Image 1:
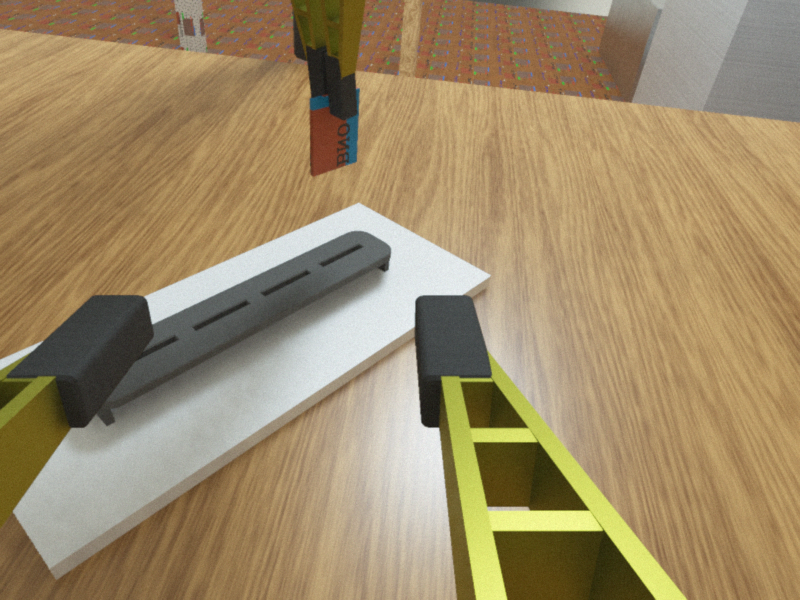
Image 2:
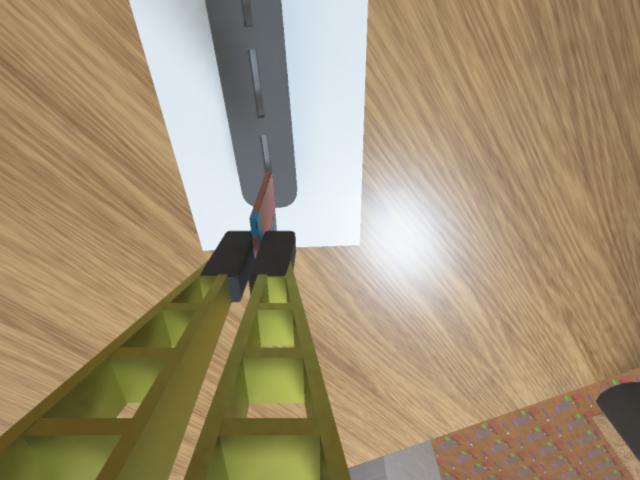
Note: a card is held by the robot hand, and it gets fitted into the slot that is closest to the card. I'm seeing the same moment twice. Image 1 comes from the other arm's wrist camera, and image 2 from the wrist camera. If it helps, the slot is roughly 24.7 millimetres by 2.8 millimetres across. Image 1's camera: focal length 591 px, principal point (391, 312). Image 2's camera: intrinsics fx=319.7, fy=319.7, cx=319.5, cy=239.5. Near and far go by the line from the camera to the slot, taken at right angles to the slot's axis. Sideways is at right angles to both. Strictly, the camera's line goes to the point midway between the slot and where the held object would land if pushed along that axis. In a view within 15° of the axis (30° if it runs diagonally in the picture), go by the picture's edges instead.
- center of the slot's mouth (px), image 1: (341, 254)
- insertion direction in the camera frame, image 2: [0.00, -0.55, 0.83]
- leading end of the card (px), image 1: (334, 168)
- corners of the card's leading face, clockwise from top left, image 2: (266, 171), (272, 171), (277, 232), (271, 232)
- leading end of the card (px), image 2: (272, 203)
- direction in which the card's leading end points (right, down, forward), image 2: [0.00, -0.55, 0.83]
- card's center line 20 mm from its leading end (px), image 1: (334, 122)
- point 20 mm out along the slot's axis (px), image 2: (260, 179)
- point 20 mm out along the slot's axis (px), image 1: (342, 216)
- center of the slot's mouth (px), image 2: (266, 162)
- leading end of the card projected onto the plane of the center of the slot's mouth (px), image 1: (332, 247)
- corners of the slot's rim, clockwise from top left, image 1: (319, 263), (358, 244), (362, 246), (323, 266)
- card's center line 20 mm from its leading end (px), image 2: (264, 233)
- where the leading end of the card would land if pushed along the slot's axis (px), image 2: (282, 164)
